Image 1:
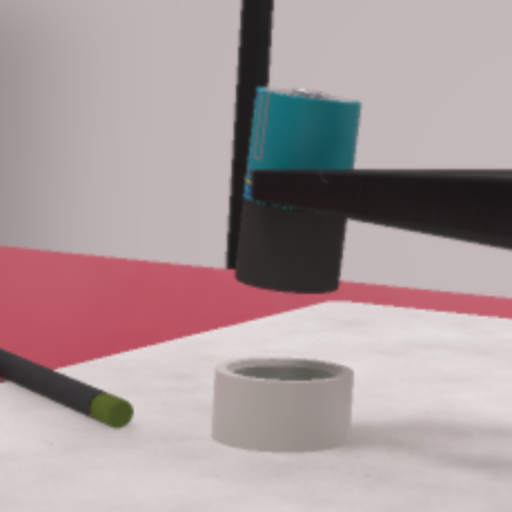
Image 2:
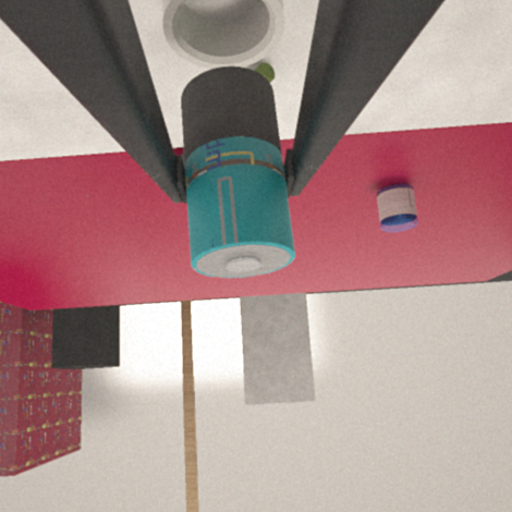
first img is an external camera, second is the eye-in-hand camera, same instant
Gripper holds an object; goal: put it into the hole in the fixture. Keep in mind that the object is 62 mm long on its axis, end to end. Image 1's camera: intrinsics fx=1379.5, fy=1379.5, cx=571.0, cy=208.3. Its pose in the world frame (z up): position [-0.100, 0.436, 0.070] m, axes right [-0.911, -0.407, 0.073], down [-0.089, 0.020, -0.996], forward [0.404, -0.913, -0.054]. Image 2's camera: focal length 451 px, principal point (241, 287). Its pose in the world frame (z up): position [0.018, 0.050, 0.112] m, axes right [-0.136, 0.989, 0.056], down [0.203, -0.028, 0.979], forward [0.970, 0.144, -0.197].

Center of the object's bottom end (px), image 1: (286, 283)
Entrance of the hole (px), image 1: (285, 369)
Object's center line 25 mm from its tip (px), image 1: (296, 206)
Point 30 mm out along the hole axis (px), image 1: (291, 276)
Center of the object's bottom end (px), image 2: (227, 100)
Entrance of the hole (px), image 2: (224, 29)
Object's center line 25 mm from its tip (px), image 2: (233, 162)
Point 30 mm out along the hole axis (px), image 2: (228, 103)
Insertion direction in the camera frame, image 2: [-0.06, -0.98, 0.20]
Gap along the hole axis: 28 mm
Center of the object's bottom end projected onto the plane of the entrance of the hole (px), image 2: (223, 32)
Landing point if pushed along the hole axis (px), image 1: (281, 368)

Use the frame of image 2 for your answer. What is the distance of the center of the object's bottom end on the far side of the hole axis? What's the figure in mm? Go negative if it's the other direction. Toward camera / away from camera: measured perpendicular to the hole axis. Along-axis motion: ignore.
1

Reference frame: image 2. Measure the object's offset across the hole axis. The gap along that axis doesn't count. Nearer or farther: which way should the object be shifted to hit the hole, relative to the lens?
Nearer

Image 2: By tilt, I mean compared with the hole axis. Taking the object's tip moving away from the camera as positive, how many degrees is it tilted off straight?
5°

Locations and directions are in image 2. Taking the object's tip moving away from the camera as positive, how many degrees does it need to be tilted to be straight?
-5°

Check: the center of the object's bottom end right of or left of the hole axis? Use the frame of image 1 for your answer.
Left

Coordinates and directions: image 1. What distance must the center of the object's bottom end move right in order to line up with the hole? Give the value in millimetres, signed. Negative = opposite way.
1
